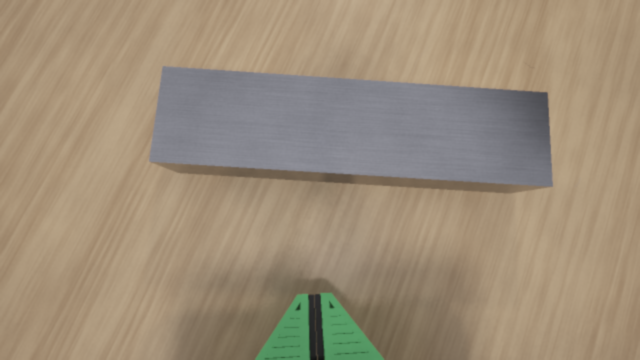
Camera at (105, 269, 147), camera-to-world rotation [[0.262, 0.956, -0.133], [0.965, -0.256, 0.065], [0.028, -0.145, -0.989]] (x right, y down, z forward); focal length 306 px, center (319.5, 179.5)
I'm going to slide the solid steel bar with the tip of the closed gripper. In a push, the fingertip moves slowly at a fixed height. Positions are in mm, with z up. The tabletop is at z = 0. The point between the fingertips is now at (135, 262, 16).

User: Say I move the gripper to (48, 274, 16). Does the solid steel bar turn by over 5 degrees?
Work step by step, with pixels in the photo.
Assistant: The push goes from (314, 300) to (289, 98).
In the photo, it goes mostly up.
The center of mass is at (351, 135).
The push's line passes left of the center of mass.
Pushing up, left of the center of mass, turns it clockwise.
Answer: Yes

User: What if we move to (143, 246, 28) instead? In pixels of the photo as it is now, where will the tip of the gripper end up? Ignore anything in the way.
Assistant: (277, 342)

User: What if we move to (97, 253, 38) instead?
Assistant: (261, 215)
